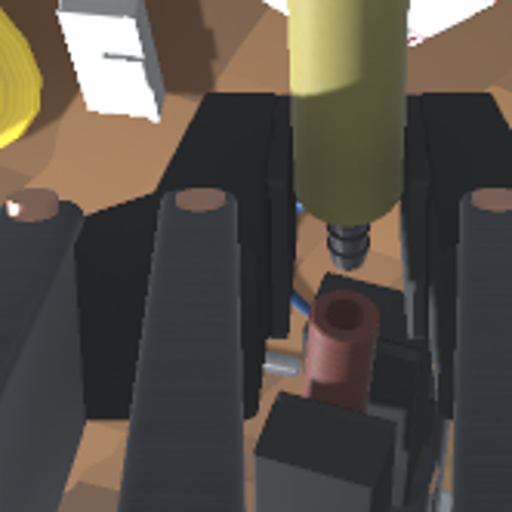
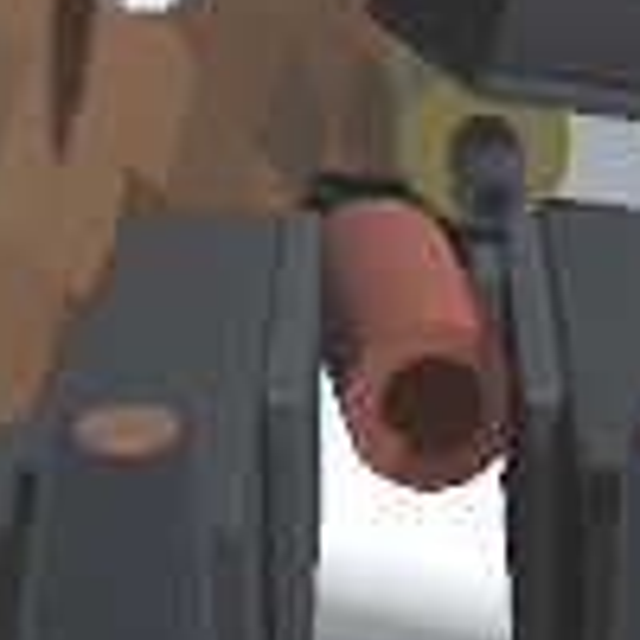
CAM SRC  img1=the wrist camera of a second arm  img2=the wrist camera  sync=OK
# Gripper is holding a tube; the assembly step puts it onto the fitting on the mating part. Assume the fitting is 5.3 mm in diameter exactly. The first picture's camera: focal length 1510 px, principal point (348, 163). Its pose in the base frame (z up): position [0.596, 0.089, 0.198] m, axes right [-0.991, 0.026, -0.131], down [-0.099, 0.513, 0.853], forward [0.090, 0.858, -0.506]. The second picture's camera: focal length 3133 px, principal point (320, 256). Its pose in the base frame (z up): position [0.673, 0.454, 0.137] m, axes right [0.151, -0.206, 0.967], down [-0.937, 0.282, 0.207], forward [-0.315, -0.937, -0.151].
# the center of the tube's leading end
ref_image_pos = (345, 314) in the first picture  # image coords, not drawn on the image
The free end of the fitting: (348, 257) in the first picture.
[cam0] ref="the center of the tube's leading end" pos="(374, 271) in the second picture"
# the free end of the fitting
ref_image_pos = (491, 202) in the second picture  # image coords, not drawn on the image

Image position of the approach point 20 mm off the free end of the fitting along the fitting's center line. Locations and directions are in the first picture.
(348, 352)

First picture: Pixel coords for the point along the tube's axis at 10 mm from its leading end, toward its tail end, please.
(339, 361)

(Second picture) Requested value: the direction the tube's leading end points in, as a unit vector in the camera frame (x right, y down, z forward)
[-0.10, -0.27, 0.96]

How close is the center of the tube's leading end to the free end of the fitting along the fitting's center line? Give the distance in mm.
23.1 mm

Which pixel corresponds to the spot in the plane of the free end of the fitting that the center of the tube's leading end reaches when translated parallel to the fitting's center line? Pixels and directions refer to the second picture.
(373, 162)

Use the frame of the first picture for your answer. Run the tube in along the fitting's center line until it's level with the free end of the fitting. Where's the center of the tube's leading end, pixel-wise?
(344, 203)

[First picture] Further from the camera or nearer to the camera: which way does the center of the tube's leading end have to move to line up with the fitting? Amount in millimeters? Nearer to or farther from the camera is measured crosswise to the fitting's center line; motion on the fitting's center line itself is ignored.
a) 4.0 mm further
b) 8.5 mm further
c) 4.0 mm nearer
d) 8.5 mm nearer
d

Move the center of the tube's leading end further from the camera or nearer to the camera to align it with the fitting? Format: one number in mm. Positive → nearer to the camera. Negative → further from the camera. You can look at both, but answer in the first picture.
8.5

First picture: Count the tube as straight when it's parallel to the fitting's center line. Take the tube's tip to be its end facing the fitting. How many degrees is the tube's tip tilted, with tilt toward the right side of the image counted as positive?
5°

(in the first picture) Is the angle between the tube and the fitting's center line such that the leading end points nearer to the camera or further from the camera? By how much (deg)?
Further, 5 deg

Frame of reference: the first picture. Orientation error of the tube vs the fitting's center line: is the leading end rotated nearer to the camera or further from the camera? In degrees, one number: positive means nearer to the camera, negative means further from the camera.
-5

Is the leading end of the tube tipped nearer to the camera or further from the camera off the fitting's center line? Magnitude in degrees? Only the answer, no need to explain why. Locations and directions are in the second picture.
Further, 2 deg

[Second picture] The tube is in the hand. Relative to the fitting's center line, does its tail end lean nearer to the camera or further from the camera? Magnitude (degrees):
Nearer, 2 deg
